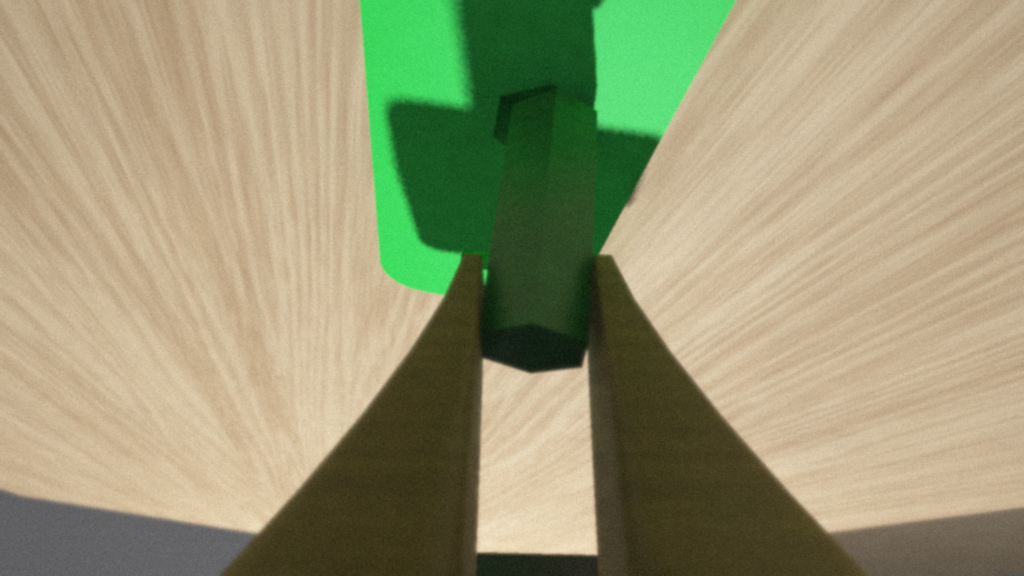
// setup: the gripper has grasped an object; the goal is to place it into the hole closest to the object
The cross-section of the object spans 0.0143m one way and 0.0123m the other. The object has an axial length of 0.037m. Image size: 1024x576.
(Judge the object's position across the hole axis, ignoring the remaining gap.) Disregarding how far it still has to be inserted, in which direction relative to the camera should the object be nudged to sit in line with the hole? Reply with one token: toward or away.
away
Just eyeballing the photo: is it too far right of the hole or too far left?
It's too far right.
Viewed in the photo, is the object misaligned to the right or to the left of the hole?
Right
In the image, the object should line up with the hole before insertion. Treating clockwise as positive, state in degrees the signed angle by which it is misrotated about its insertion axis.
-10°
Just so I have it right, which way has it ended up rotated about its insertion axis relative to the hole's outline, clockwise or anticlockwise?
Anticlockwise
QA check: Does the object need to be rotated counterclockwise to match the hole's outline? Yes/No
No
